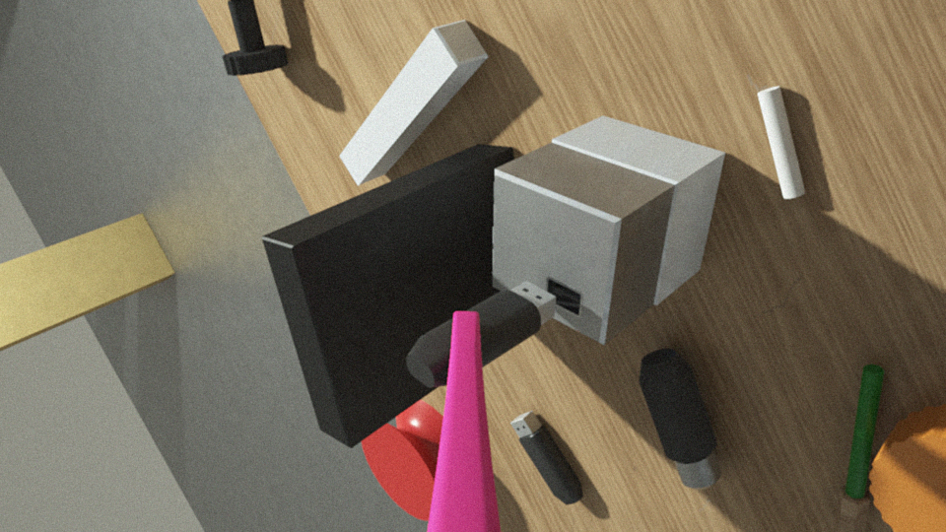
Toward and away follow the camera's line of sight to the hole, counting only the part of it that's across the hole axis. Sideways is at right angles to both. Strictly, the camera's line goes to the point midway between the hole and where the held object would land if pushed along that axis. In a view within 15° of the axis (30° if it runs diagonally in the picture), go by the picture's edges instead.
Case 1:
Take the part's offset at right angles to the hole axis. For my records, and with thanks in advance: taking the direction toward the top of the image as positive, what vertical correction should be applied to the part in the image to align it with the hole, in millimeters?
-3.2 mm
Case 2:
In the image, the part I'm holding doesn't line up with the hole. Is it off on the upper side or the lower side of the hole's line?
upper
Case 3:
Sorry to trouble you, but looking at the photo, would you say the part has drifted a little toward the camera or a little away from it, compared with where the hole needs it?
away
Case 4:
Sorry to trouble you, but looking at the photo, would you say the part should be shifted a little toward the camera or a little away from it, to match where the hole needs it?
toward
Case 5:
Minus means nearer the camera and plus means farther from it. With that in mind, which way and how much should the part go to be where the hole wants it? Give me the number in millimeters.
-3.2 mm
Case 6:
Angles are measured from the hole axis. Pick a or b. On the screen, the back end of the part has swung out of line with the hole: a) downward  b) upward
b
